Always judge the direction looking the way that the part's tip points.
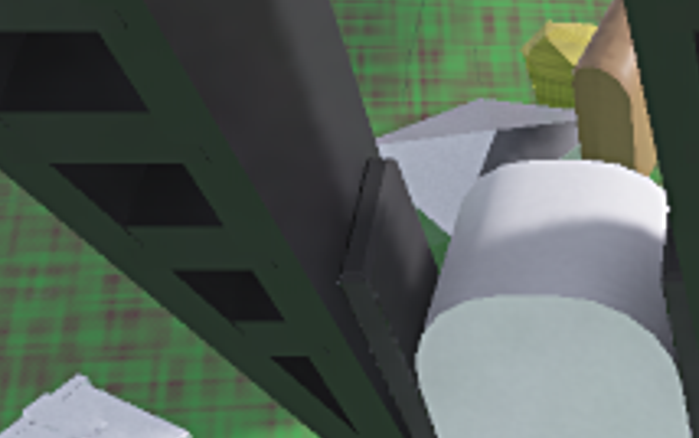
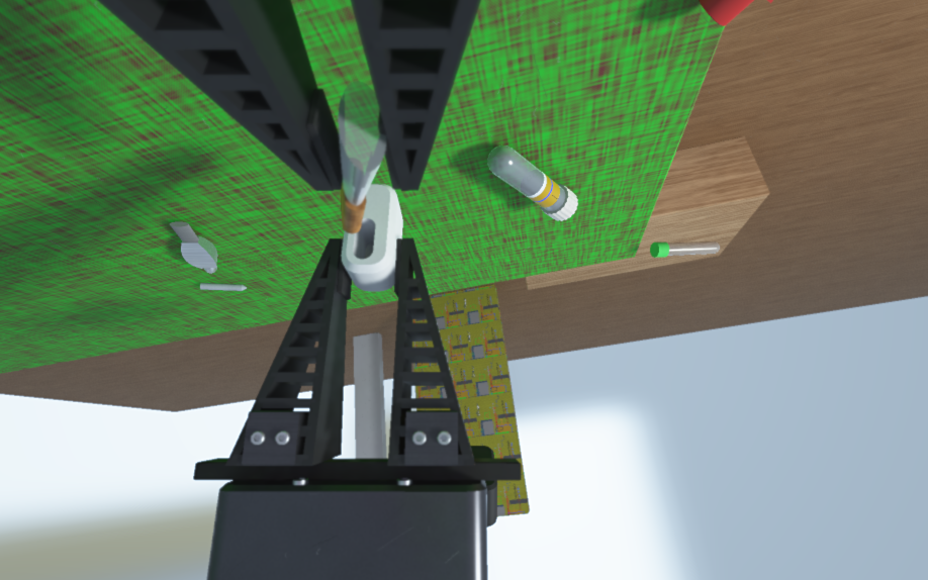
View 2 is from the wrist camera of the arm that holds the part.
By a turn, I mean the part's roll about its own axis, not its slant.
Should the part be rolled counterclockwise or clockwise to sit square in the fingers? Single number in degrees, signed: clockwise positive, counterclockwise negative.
7

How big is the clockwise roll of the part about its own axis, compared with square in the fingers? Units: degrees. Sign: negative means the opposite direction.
-7

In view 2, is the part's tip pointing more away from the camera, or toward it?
Away
